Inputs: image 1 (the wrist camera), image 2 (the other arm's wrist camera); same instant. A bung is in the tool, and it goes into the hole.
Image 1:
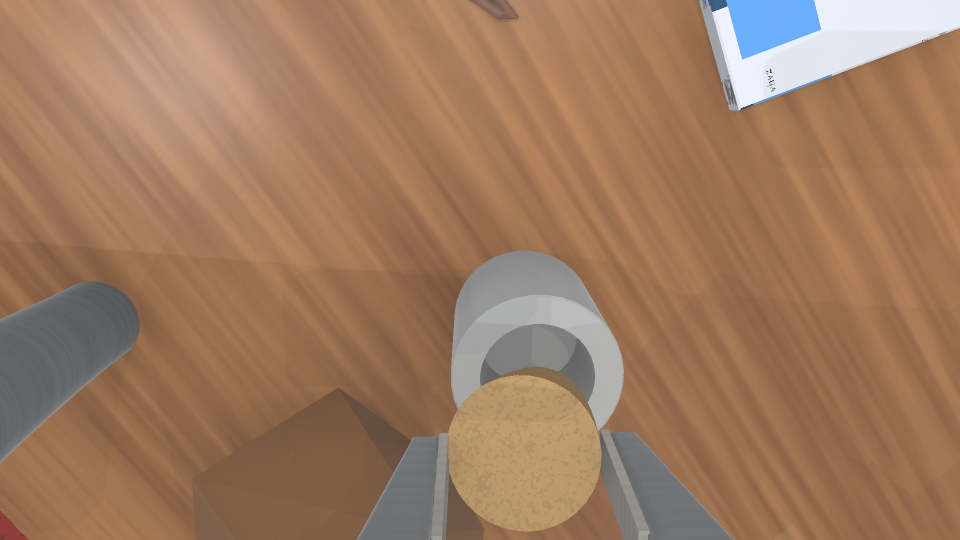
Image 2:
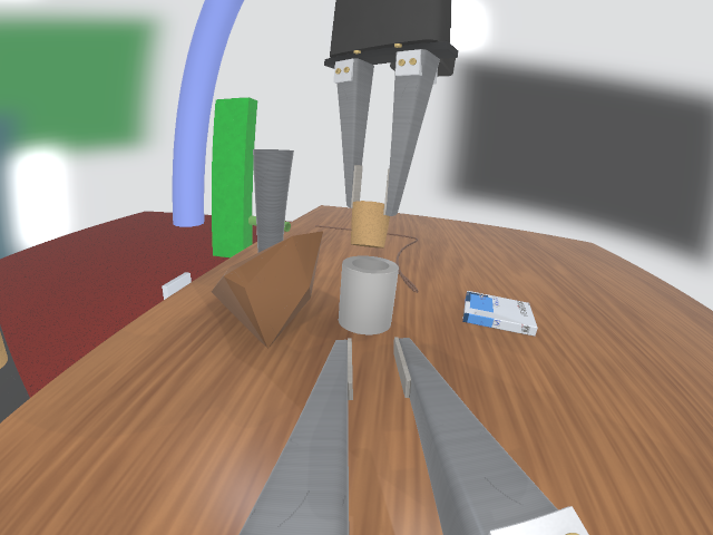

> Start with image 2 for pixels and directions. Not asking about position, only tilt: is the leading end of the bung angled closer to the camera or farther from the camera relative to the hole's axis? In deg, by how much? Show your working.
If it were straight, the bung would be seen about 75° from end-on
It's seen about 93° from end-on
Its tail end leans 93 - 75 = 18° farther from the camera, so its leading end points closer to the camera
Answer: Closer, 18 degrees
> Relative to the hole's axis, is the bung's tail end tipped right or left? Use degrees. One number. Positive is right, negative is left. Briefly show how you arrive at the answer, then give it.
Leading end at [367, 246]
20 mm back along its center line: [370, 217]
If it were straight, that would be at [370, 217]
The difference has a component of 0.4 px right
At about 1.45 px/mm, that's 0.4 / 1.45 = 0.3 mm
Its tail end leans asin(0.3 / 20) = 1° that way, so its leading end points left
Answer: 1
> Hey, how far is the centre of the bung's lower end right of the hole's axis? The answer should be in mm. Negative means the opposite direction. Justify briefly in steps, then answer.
Leading end at [367, 246], hole at [370, 264]
Gap along the axis ≈ 13.6 mm
Pushed straight in, it lands at [365, 264]
Its miss has a component of 5.0 px left
Scale that way ≈ 1.4 px/mm
Offset = 5.0 / 1.4 = 3.6 mm
Answer: -3.6
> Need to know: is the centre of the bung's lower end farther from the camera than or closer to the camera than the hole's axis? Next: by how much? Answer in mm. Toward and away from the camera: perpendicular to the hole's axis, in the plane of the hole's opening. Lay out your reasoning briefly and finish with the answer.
Image 2: leading end at [367, 246], hole at [370, 264]
Image 1: leading end at [536, 420], hole at [537, 378]
Let g be the gap along the axis, d the offset away from image 2's camera, and s the offset to the right in image 2
s ≈ -3.5 mm
In image 2 it looks 12.2 mm out along the axis: 0.95 g + 0.3 d = 12.2
In image 1 it looks 8.6 mm out along the axis: 0.4 g - 0.84 d - 0.37 s = 8.6
Solving: g = 13.6 mm, d = -2.2 mm
Answer: Closer, 2.2 mm
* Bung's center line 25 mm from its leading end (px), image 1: [524, 447]
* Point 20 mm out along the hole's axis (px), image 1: [546, 416]
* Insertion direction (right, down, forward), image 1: [-0.02, -0.25, 0.97]
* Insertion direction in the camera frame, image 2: [-0.08, 0.94, 0.32]
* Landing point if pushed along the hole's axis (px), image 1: [531, 394]
